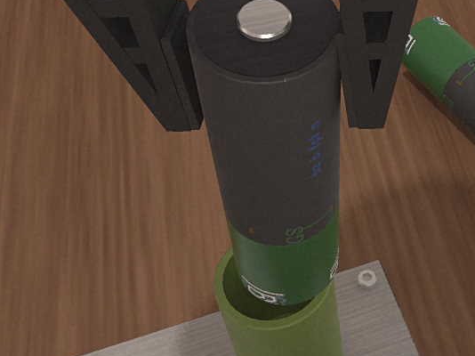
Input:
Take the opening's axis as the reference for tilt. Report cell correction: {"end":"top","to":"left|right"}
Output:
{"end":"top","to":"left"}

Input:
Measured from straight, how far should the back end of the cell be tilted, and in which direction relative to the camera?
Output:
6°, away from the camera

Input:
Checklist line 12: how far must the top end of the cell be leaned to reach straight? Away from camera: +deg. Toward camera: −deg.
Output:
6°

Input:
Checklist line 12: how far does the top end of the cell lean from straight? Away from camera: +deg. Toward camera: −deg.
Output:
-6°

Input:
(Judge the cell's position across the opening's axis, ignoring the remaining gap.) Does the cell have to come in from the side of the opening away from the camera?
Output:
No

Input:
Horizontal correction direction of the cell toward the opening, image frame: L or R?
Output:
L
